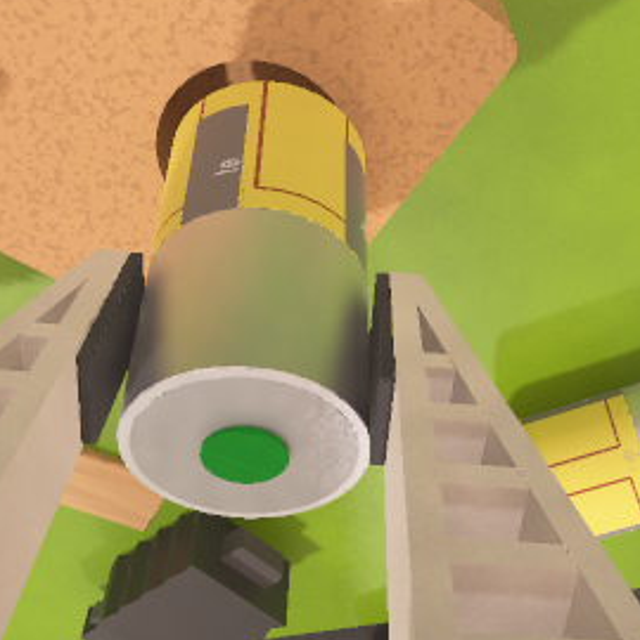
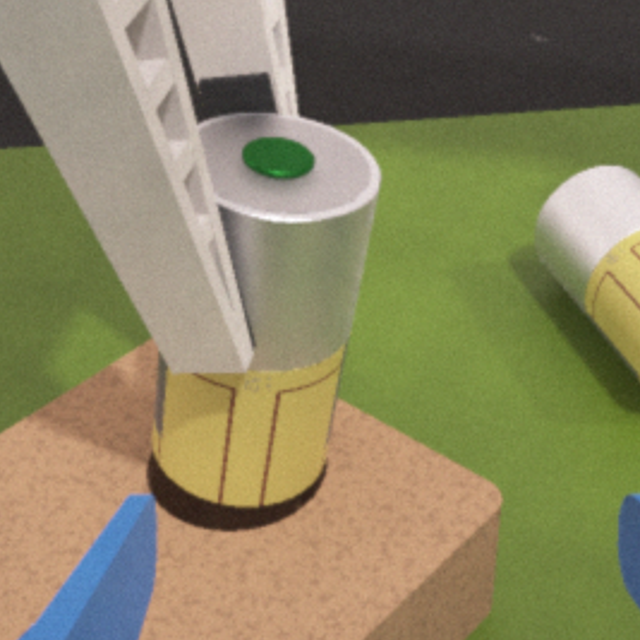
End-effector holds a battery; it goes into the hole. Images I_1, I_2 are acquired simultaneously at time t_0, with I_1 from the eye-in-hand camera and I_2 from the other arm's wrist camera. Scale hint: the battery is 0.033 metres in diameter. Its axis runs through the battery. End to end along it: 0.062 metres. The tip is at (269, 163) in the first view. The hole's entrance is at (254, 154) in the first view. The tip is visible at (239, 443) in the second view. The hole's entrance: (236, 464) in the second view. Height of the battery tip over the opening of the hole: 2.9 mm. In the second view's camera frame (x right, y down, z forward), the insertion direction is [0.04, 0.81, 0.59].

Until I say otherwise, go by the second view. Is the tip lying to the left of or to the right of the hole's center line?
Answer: Right
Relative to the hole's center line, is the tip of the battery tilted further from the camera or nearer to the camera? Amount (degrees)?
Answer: 2° further
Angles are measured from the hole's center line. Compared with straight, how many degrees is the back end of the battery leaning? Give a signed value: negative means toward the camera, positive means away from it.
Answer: -2°
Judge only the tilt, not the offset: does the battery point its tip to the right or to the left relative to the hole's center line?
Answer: Left
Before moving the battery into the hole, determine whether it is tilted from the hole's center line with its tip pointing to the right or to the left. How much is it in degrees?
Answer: 9° left
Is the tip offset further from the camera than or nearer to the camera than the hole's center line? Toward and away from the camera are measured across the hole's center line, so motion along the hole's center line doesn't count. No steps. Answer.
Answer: Further
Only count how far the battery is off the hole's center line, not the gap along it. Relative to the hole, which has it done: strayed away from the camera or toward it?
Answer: away
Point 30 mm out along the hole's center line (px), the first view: (238, 247)
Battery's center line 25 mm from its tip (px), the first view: (260, 262)
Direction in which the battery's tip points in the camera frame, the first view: [-0.01, -0.74, 0.67]
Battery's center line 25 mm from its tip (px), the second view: (253, 339)
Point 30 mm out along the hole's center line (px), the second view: (224, 337)
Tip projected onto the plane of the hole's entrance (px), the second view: (240, 454)
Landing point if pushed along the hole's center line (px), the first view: (270, 155)
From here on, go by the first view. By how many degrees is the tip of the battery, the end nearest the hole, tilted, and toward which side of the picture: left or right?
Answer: 2° to the left
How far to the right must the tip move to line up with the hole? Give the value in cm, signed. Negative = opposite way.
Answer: -0.27
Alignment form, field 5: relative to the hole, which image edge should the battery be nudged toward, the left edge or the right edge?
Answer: Left edge
